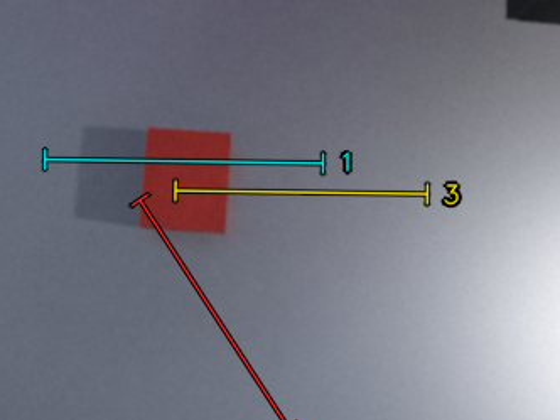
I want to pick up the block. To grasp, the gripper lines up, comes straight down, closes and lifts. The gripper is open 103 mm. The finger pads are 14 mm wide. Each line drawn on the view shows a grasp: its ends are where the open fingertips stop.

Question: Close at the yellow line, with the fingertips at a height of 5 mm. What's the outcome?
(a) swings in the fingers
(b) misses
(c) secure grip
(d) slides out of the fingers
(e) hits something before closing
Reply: e
